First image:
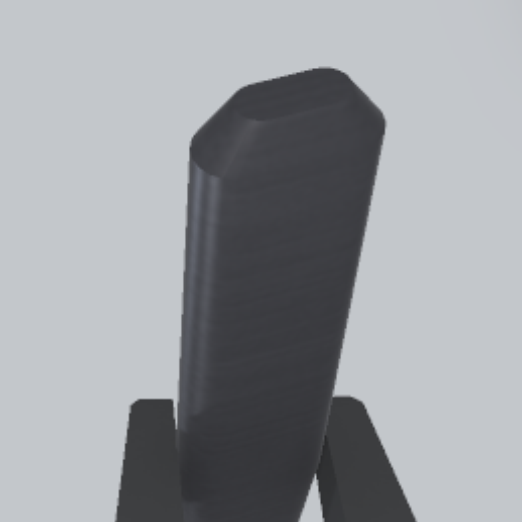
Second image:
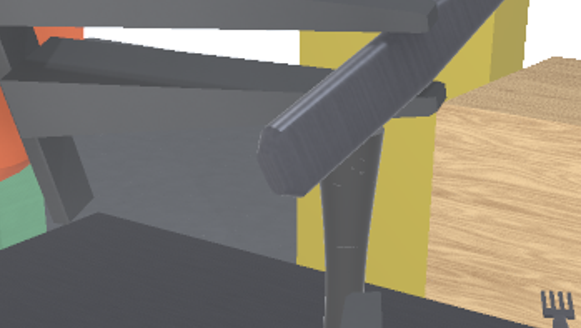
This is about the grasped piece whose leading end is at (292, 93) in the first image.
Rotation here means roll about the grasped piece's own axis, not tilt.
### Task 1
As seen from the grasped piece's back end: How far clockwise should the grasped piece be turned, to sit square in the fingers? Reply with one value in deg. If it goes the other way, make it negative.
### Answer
-17

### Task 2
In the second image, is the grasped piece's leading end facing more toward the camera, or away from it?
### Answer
toward
